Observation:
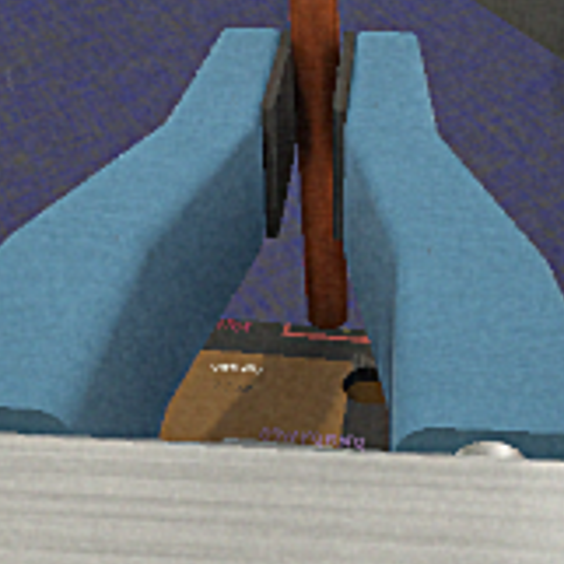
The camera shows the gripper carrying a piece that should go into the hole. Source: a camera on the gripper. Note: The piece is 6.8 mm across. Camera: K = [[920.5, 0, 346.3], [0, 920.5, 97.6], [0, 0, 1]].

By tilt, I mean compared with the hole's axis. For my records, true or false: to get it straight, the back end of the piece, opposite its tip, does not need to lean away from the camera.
False

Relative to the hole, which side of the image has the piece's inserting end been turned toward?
Right

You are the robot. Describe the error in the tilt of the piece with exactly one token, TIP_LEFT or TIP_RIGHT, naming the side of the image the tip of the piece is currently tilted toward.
TIP_RIGHT

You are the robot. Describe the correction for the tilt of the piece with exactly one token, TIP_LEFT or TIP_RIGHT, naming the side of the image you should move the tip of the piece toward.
TIP_LEFT

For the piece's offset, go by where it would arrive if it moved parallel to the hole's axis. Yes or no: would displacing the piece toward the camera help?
Yes

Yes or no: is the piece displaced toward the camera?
No

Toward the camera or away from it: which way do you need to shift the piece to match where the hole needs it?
Toward

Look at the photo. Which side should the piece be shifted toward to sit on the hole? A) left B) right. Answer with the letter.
B

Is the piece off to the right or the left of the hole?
It's off to the left.
